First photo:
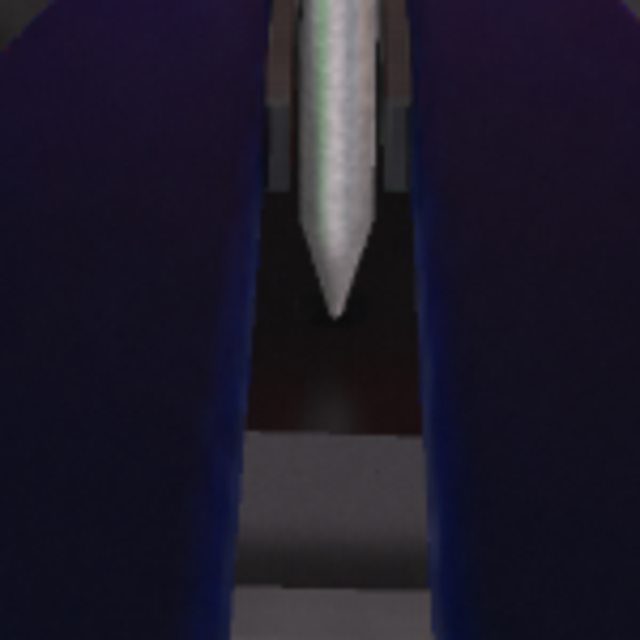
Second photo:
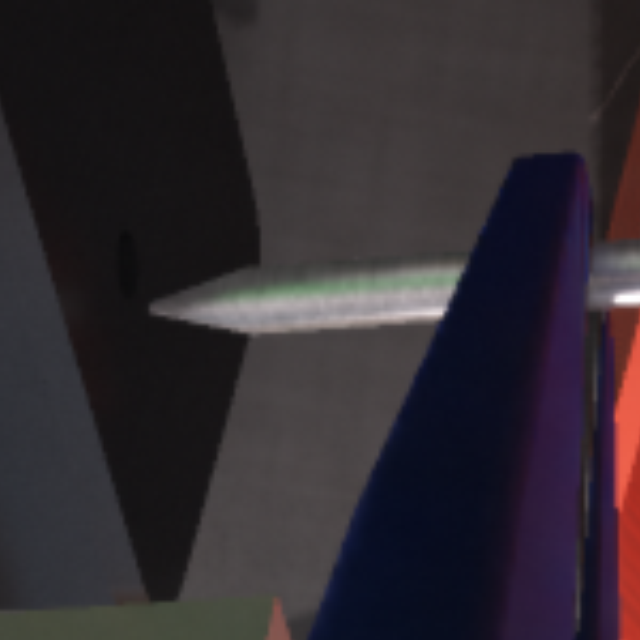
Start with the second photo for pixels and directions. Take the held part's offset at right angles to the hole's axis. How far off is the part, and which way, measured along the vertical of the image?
3 mm toward the bottom
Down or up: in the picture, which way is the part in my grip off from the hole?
down
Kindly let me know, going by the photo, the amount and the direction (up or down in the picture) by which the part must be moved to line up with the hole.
Up, 3 mm
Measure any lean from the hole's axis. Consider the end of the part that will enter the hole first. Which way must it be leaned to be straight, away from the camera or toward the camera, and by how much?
Toward the camera, 2°
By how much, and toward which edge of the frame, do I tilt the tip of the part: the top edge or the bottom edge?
2° toward the top edge
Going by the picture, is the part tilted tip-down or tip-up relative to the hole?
tip-down
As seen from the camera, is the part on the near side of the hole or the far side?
near
